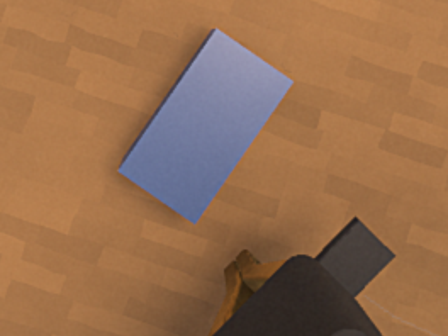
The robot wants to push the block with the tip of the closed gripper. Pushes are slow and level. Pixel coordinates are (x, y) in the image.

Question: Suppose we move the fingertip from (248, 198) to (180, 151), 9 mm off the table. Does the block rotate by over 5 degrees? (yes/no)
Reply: yes
